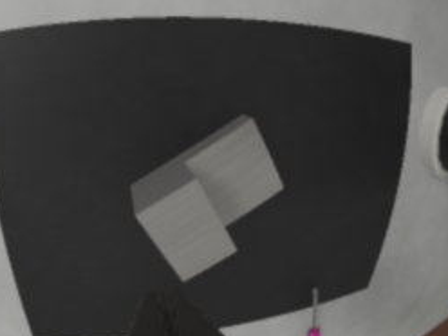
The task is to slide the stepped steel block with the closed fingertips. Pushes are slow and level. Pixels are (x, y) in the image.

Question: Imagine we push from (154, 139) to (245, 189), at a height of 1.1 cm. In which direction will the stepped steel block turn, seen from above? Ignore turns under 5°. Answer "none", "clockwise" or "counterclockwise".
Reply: clockwise
